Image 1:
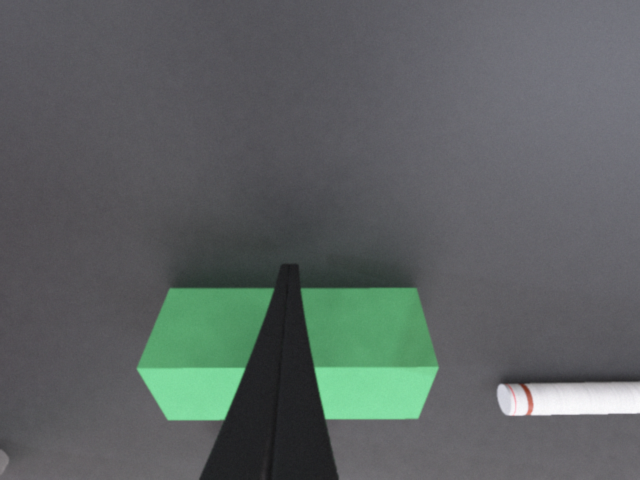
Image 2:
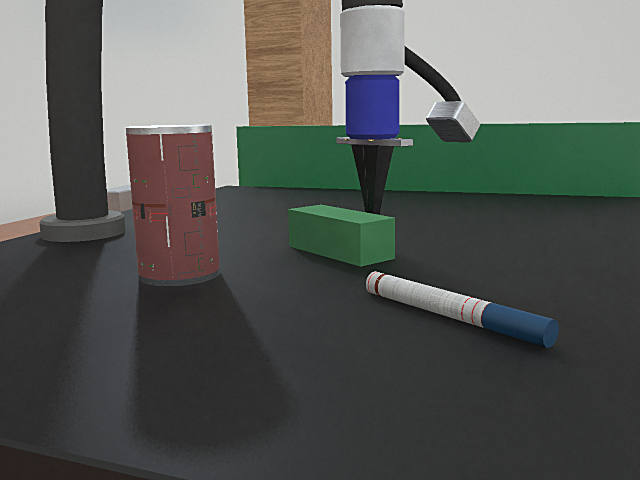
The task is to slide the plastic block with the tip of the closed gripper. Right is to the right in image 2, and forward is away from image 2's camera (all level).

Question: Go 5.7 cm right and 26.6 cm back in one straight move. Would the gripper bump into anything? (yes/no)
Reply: yes
